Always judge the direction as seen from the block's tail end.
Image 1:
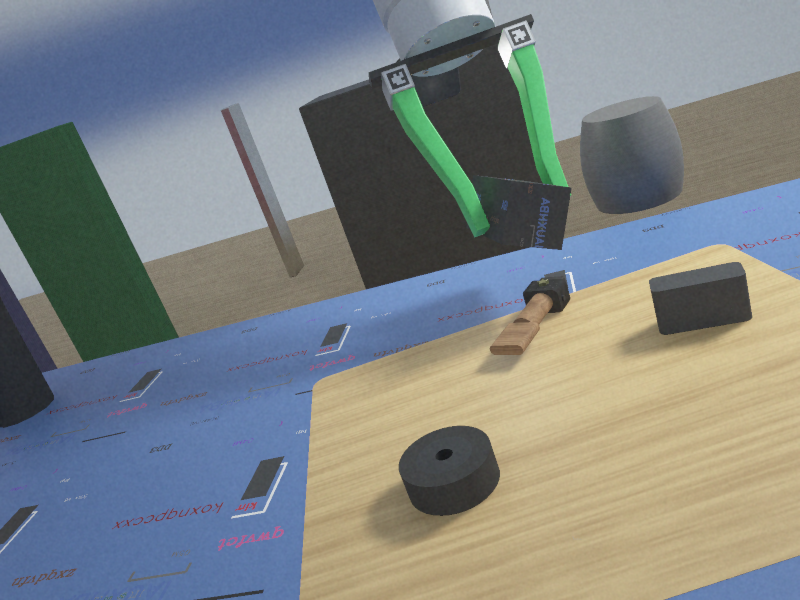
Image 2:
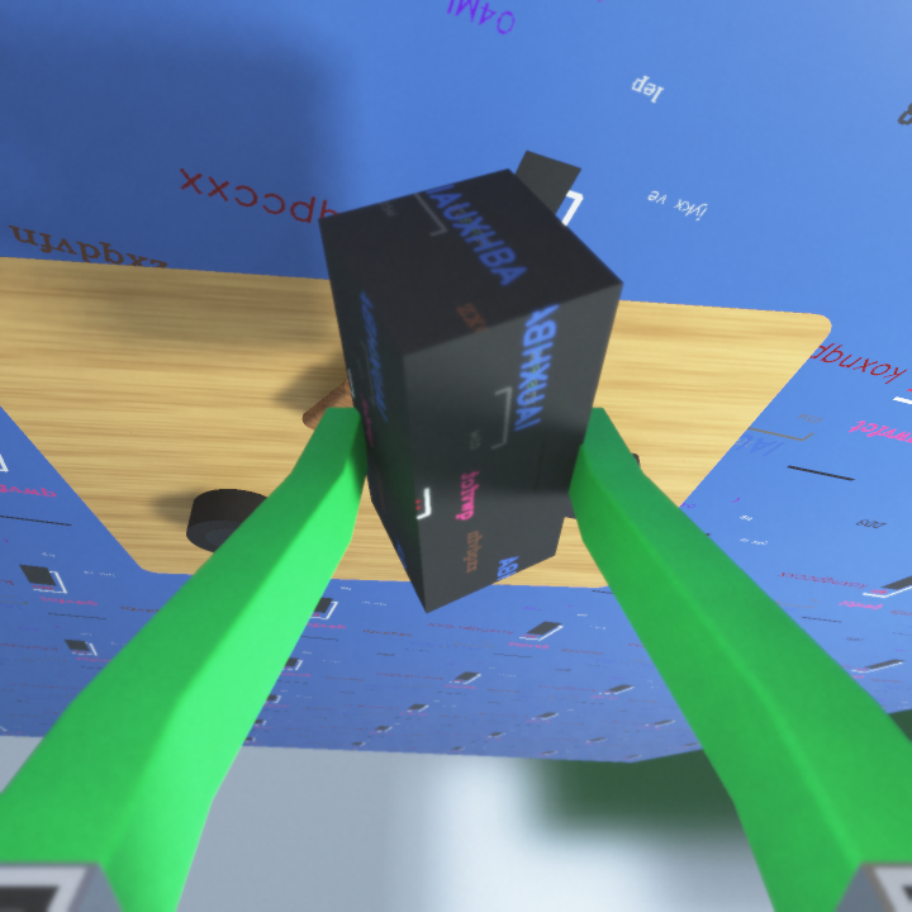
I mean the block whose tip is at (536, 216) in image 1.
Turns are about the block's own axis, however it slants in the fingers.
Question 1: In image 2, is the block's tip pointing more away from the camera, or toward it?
Away

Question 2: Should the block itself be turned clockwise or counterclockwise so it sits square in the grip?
Clockwise
